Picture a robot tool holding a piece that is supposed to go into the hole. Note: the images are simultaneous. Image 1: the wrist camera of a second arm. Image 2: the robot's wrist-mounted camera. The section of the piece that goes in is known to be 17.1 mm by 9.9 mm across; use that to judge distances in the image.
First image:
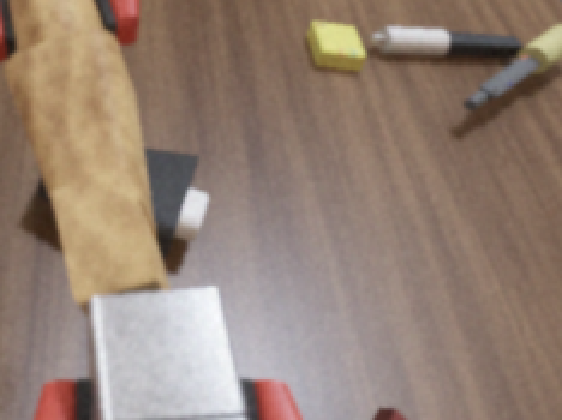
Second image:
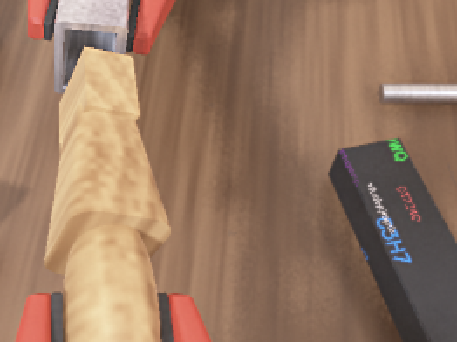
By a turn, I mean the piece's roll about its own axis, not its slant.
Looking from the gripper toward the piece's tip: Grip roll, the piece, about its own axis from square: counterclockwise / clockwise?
clockwise
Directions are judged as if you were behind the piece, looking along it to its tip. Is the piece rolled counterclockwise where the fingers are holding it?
no
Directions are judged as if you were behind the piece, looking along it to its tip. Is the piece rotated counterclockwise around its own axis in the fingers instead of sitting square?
no
